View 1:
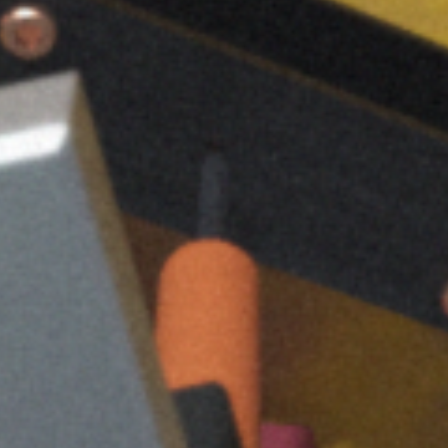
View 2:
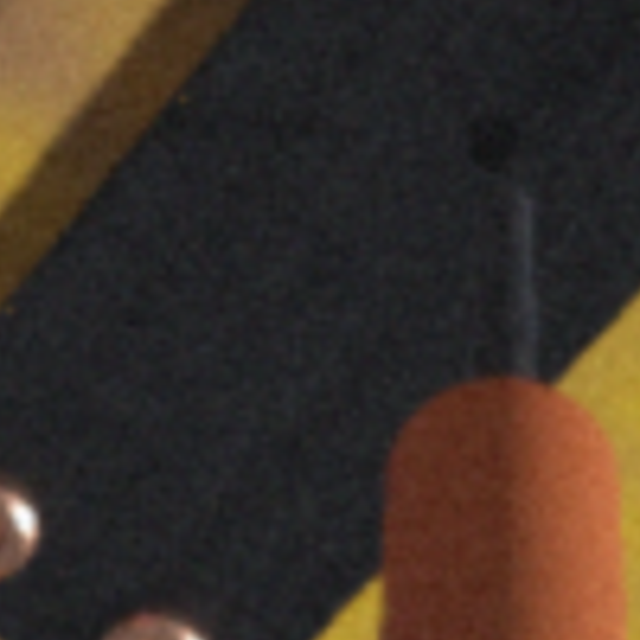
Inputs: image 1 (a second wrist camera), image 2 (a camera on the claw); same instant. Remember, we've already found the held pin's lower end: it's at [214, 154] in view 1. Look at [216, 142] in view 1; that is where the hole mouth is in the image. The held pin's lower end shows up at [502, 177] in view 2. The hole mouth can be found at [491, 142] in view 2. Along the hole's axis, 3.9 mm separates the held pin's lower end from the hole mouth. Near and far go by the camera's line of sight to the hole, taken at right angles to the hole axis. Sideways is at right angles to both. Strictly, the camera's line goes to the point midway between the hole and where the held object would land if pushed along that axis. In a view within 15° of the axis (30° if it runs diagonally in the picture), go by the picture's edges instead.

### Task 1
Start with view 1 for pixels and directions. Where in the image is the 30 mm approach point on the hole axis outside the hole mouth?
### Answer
[219, 325]
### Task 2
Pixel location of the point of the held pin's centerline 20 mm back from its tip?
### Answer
[211, 241]
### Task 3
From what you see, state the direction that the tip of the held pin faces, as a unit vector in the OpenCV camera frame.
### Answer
[-0.04, -0.43, 0.90]
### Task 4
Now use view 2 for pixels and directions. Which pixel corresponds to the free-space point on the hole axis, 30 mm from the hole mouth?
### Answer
[354, 428]
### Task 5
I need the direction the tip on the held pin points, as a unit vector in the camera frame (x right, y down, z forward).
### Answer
[0.02, -0.52, 0.85]
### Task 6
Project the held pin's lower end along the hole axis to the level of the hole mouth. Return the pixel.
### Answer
[517, 145]
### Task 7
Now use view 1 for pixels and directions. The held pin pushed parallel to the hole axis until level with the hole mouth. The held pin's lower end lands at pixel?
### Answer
[214, 132]
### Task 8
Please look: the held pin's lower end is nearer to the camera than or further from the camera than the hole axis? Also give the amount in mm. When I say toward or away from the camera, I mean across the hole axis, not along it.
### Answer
1.2 mm nearer
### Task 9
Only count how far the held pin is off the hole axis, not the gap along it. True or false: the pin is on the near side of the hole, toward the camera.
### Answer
True
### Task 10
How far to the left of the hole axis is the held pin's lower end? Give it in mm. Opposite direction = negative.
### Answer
+0.2
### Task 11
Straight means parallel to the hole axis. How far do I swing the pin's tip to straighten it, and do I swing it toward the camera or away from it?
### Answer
10.0°, toward the camera
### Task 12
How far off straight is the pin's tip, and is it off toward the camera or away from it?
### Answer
10.0°, away from the camera
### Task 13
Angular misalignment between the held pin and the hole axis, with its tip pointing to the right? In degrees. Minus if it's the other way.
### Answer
+1.1
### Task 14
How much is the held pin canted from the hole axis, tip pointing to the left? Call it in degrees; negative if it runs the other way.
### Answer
-1.1
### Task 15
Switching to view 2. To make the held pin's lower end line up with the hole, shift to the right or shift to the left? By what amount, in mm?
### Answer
1.1 mm left
